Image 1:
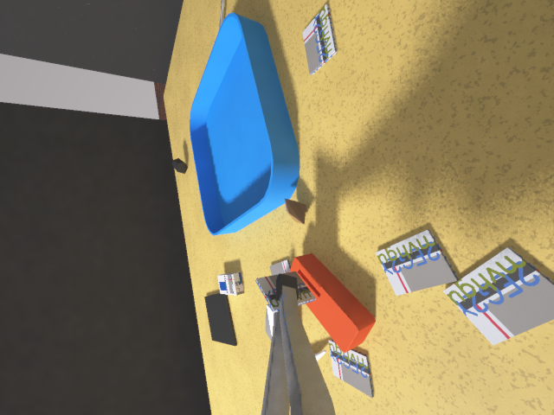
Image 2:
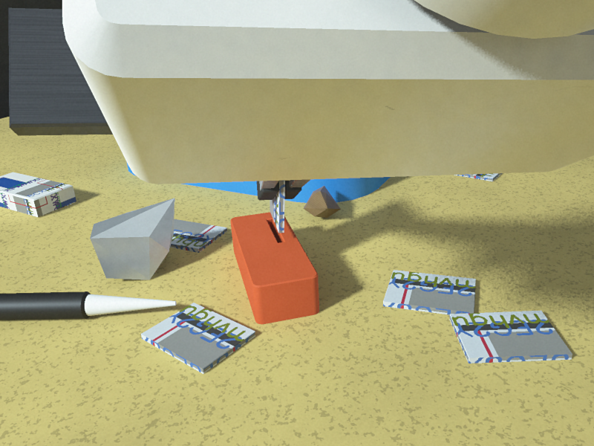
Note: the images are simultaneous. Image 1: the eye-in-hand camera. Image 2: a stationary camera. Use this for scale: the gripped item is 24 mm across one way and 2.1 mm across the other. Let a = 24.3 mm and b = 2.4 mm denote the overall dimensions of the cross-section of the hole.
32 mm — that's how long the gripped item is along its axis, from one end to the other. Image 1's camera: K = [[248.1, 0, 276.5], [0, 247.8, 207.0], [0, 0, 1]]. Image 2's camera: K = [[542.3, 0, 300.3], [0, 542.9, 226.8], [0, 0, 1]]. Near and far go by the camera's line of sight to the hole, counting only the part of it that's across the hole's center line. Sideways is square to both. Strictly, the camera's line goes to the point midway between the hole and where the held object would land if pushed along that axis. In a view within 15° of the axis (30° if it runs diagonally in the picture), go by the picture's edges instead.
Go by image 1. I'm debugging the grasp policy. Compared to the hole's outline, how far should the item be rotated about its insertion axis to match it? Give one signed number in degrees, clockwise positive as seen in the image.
-3°
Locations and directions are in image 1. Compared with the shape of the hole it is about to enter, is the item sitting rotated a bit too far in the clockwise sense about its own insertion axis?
Yes
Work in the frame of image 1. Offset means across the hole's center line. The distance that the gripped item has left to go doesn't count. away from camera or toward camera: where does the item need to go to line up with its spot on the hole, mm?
away from camera, 1.5 mm
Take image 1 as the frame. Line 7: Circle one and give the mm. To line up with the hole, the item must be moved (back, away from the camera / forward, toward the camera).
Back, away from the camera, 1.5 mm
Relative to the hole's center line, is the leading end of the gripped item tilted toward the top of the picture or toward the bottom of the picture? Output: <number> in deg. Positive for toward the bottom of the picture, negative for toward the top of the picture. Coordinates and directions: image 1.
3
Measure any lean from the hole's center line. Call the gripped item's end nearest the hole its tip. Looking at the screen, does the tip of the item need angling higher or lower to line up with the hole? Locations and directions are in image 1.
Higher
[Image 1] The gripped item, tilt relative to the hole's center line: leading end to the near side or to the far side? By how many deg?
4 degrees to the far side
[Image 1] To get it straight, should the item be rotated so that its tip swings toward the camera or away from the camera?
Toward the camera
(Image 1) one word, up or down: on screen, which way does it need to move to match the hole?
up
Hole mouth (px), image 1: (308, 282)
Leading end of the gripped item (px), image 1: (305, 285)
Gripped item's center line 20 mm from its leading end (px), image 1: (280, 290)
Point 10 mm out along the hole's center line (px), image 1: (296, 285)
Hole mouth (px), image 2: (275, 229)
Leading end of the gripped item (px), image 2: (276, 221)
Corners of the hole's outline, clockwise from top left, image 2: (266, 219), (272, 218), (284, 241), (278, 242)
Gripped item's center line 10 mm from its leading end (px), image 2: (277, 199)
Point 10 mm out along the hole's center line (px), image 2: (273, 207)
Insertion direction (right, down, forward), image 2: [0.05, 0.91, 0.42]
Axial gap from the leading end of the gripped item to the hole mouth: 4.4 mm
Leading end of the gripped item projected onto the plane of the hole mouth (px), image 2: (277, 231)
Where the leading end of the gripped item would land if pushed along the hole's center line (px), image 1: (310, 283)
